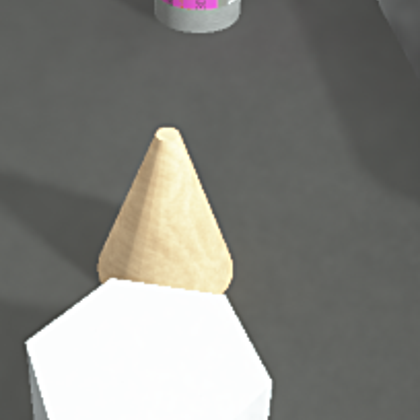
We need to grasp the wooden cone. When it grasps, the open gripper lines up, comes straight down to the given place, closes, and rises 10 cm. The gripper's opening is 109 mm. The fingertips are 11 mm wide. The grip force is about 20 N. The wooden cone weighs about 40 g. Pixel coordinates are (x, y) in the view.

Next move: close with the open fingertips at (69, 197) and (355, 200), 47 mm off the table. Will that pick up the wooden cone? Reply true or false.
false
